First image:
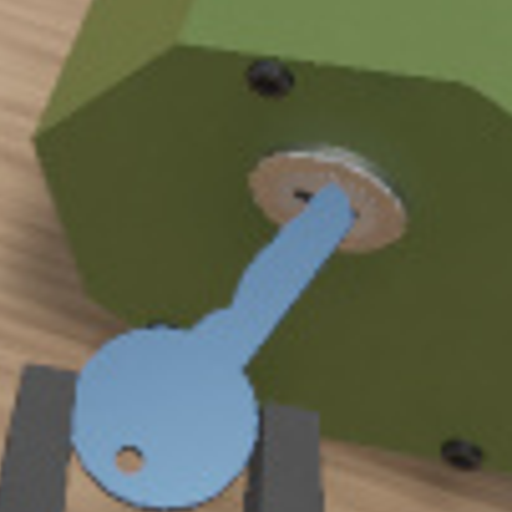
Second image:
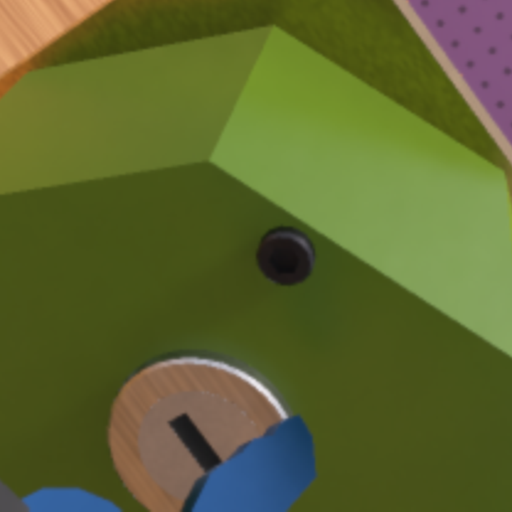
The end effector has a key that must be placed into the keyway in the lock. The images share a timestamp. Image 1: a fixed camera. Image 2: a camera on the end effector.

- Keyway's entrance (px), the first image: (326, 204)
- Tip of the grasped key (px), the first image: (338, 190)
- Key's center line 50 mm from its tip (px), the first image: (120, 474)
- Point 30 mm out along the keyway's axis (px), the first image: (260, 378)
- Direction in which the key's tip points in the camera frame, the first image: [0.63, -0.74, 0.24]
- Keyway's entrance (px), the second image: (200, 448)
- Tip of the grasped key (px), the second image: (298, 429)
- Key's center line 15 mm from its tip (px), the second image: (230, 498)
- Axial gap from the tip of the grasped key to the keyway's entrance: 6.6 mm
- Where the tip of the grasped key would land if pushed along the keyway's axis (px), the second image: (305, 394)
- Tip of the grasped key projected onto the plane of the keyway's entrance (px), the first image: (352, 152)
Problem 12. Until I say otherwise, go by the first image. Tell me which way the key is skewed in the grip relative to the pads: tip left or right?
Right
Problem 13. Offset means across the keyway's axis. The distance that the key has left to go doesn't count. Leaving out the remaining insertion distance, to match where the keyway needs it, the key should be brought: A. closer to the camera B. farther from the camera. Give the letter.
B
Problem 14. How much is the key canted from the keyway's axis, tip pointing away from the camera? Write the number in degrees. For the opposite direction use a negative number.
-12
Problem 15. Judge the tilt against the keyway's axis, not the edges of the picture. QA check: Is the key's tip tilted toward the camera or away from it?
The tip is tilted 12° toward the camera.
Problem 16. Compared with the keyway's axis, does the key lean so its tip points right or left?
Right
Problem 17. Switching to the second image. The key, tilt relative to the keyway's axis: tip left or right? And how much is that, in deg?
Right, 20°
